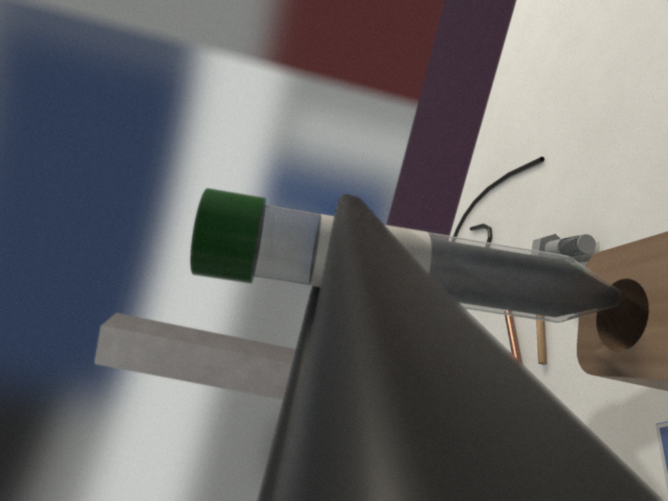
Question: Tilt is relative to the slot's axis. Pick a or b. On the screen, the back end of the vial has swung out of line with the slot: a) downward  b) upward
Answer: a
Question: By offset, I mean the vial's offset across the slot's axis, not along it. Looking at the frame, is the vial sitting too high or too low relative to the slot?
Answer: Too high
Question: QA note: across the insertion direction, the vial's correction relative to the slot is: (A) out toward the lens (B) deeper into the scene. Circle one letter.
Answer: A
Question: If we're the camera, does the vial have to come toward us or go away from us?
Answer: toward us
